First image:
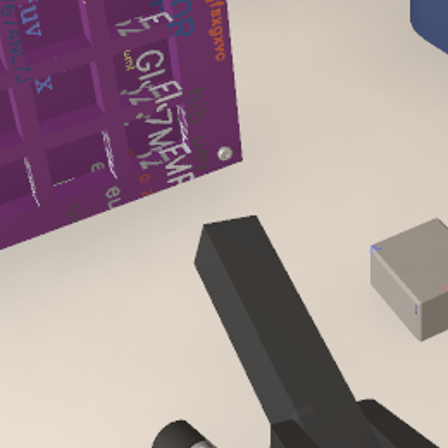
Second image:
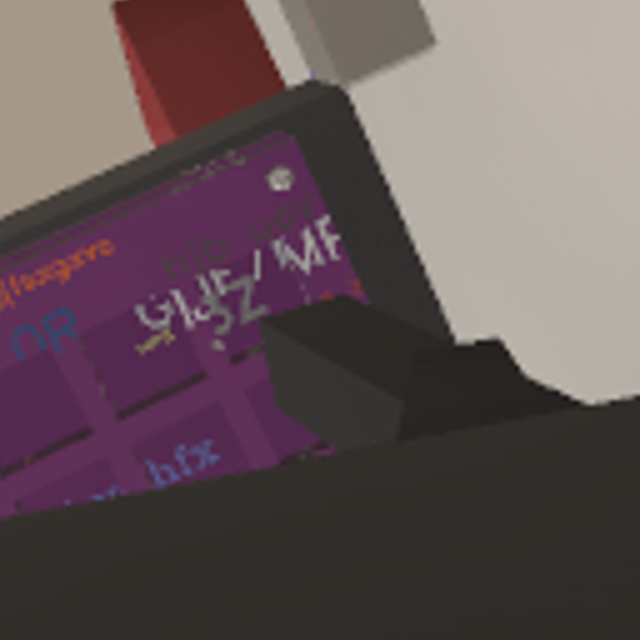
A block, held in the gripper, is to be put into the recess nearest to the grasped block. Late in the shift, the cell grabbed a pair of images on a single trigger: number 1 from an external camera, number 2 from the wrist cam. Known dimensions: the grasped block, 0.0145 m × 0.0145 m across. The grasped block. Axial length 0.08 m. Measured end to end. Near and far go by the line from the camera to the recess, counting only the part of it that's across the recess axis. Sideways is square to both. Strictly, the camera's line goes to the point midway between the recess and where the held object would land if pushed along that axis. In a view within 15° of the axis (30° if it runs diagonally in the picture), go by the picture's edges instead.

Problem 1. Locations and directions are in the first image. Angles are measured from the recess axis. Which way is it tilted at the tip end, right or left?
right

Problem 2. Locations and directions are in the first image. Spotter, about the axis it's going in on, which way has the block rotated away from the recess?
Clockwise

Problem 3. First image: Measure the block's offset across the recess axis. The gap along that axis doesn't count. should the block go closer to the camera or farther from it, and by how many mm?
closer to the camera, 2 mm

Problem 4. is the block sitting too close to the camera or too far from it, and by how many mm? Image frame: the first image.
too far from the camera, 2 mm

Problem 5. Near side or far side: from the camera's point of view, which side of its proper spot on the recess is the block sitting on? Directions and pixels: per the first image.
Far side

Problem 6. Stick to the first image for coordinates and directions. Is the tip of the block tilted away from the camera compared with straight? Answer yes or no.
no
